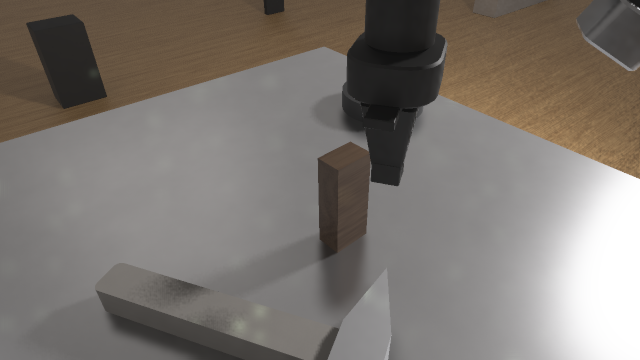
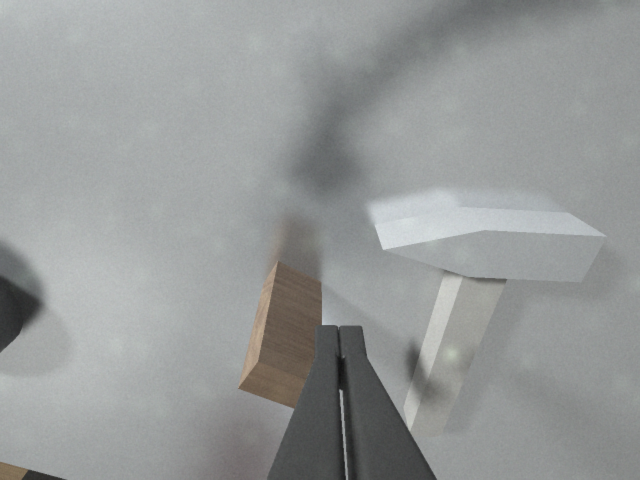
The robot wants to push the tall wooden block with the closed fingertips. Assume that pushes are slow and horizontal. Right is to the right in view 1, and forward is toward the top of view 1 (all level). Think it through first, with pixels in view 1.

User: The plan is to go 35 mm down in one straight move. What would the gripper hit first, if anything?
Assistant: Path of the gripper's tip: (387, 176) to (383, 214)
Height above the table: 92 mm to 57 mm
Nothing is in the way.
Answer: Nothing
